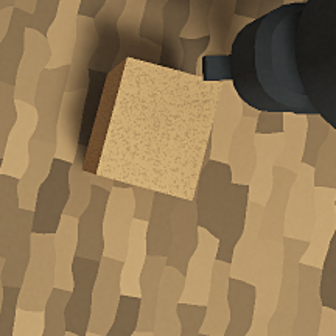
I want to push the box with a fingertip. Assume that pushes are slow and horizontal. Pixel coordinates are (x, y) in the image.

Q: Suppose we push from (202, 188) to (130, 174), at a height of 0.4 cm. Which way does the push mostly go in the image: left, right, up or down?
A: left

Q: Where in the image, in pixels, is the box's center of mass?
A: (145, 130)

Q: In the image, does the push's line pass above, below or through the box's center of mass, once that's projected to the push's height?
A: Below it

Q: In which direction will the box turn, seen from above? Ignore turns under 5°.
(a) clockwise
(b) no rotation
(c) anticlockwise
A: a
